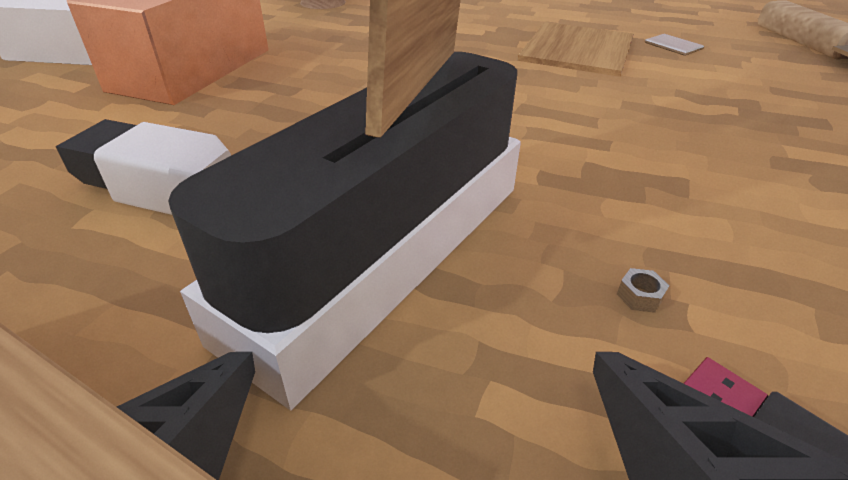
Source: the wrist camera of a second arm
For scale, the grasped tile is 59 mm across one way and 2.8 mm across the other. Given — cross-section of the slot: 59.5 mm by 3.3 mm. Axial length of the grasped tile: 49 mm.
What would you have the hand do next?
Tilt the grasped tile's back end 5° to the left and 3° toward the viewer, pivoting on its bottom. Roll it 19° clockwise, as seen from its back end. Then slide it straight in.
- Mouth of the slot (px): (418, 105)
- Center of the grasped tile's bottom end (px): (418, 85)
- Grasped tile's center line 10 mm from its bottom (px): (423, 38)
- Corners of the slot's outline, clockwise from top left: (321, 157), (478, 65), (489, 68), (334, 163)
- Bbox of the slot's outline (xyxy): [321, 65, 489, 163]
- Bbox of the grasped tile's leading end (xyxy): [365, 51, 453, 138]
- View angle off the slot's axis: 65°
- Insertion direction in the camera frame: [-0.01, 0.77, 0.63]
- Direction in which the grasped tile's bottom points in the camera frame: [-0.10, 0.81, 0.58]
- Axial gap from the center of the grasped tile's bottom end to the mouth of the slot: 4.8 mm
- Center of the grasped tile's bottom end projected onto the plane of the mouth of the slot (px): (418, 105)
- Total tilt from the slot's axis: 6°
